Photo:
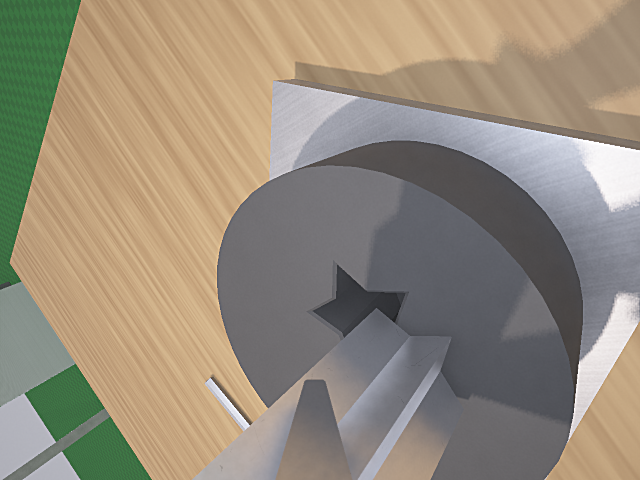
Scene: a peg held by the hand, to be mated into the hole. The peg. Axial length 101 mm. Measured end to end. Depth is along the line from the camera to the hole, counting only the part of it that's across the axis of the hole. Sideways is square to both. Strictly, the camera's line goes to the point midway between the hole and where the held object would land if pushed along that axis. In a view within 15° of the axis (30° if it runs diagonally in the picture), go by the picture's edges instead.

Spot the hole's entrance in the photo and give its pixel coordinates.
x=360, y=321

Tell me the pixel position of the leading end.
x=407, y=363

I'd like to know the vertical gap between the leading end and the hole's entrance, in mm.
1.0 mm

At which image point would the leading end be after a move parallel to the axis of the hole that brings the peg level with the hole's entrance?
x=408, y=361

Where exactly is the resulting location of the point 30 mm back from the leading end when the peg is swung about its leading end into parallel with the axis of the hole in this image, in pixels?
x=361, y=431

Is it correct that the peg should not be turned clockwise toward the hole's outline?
No

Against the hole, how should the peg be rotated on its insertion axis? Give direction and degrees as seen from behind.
Clockwise 5°

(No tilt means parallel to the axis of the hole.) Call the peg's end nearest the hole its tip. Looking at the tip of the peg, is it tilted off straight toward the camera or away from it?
Away

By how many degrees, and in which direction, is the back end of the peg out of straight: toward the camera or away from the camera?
2°, toward the camera

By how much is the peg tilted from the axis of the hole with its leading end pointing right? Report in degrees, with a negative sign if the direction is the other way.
2

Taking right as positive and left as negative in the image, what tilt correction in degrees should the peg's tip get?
-2°
